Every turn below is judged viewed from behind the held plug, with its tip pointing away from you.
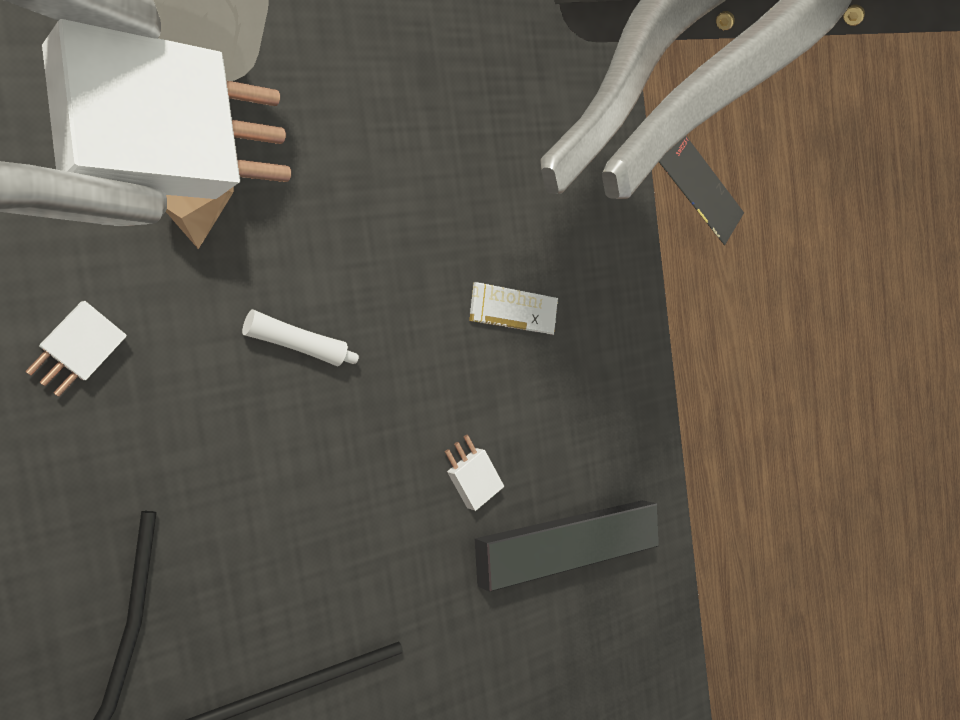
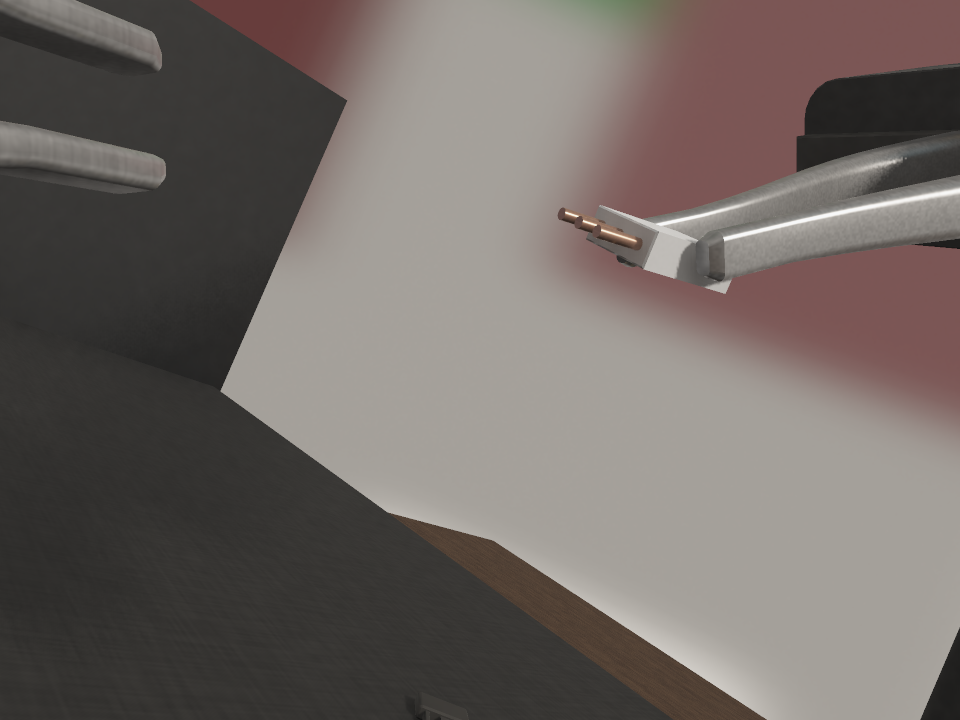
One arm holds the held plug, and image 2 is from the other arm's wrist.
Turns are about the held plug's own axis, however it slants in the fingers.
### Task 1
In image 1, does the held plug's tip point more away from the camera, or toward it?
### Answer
Away

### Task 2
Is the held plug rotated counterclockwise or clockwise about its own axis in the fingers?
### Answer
Counterclockwise

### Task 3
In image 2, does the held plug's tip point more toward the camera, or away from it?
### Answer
Toward
